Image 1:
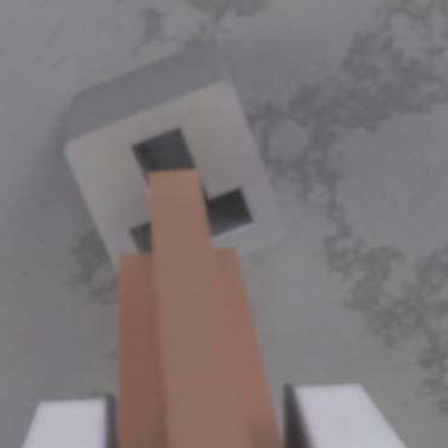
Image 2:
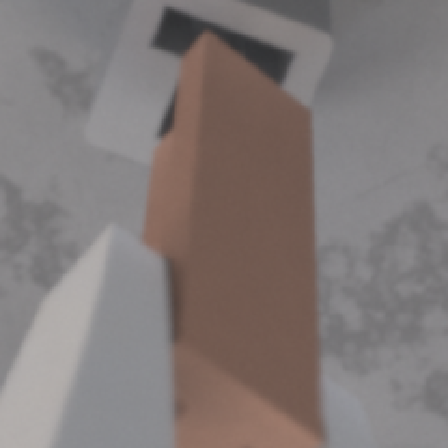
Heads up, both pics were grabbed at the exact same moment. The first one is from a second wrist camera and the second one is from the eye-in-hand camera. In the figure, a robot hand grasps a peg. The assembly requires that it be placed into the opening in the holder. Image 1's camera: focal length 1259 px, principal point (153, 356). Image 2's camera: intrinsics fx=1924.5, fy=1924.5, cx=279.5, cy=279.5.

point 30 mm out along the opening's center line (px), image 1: (186, 266)

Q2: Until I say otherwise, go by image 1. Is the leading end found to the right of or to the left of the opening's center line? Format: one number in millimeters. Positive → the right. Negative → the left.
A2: -0.8

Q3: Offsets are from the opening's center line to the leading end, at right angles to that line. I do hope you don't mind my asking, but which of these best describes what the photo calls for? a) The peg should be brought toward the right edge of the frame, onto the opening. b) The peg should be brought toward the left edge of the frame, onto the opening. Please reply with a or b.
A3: a
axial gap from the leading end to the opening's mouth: 10.9 mm
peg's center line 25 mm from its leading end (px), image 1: (184, 299)
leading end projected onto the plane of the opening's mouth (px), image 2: (219, 84)

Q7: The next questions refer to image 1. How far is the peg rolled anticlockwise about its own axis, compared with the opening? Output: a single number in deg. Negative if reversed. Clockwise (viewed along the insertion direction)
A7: -18.6

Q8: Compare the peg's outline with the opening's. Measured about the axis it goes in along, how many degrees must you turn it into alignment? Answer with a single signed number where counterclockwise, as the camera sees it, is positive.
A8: +18.6 degrees

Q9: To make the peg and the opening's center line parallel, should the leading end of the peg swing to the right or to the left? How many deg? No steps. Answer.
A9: right, 0.2°
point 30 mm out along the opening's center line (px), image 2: (198, 192)
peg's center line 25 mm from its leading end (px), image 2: (210, 206)
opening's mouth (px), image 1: (177, 192)
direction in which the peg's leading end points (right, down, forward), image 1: [-0.03, -0.45, 0.89]

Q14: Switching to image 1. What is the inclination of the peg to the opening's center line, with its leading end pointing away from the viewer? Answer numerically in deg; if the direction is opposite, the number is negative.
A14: -0.7
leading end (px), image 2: (216, 118)

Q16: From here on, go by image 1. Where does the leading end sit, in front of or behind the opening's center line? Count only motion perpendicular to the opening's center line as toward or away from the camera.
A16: behind

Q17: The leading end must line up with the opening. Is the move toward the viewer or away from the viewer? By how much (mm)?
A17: toward, 1.7 mm
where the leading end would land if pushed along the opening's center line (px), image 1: (172, 203)
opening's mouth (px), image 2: (207, 90)
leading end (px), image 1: (175, 228)
